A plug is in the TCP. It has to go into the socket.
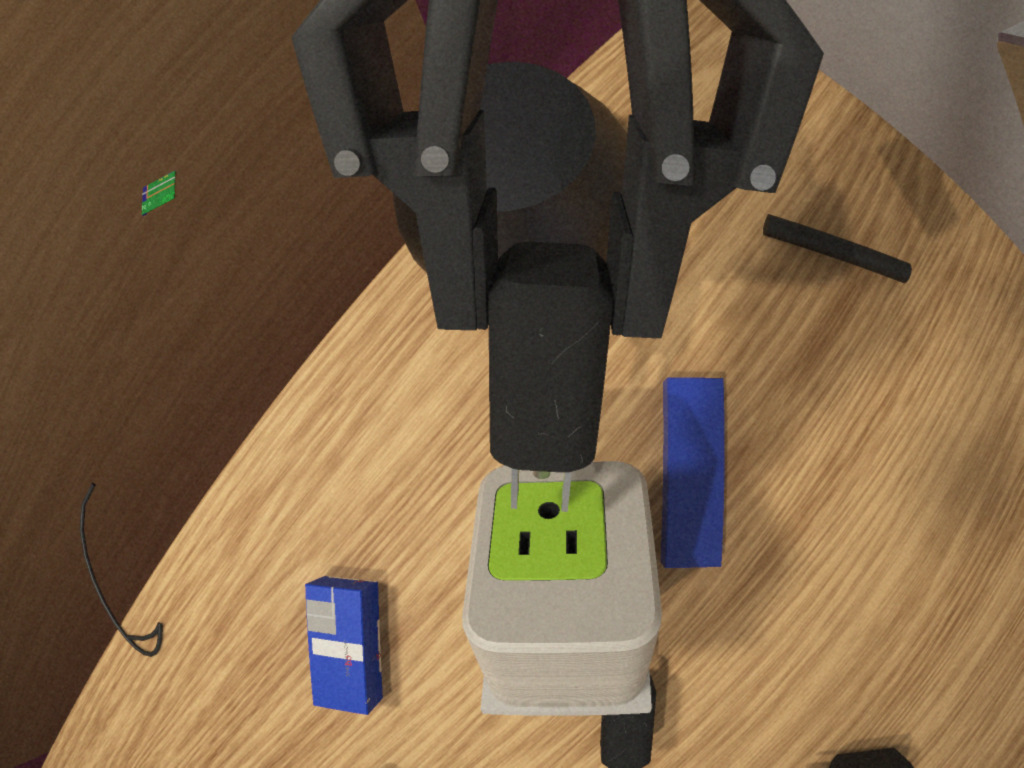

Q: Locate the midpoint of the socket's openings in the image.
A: (548, 527)

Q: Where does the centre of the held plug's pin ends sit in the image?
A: (540, 489)

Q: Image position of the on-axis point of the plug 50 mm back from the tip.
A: (550, 313)

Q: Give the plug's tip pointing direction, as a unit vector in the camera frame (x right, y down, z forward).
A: [-0.01, 0.85, 0.52]

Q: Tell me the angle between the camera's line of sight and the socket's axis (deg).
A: 36°

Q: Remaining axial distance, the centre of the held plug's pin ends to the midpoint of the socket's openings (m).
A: 0.013 m

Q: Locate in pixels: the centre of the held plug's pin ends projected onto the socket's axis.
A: (545, 498)

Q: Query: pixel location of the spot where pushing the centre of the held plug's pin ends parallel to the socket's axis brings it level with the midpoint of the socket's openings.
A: (543, 518)

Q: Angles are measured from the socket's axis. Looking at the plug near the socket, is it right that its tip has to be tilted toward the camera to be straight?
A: No

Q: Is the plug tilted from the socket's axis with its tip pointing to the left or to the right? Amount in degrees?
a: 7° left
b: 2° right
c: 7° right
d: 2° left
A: a

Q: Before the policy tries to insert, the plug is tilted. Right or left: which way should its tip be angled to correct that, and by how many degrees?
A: Right, 7 degrees

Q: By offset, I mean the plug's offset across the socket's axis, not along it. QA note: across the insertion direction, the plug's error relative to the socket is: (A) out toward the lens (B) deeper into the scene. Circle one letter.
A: B

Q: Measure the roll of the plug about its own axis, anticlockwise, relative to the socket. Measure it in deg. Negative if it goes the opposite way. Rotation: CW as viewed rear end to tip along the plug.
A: -1
